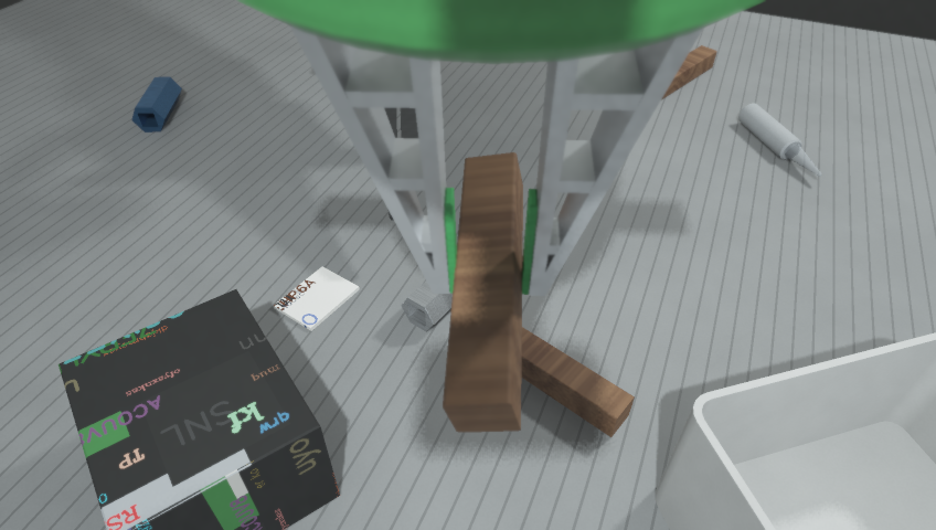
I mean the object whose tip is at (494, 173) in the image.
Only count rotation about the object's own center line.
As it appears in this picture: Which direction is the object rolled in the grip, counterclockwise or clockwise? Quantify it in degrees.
Counterclockwise, 11 deg
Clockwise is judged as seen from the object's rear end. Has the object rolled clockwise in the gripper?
No
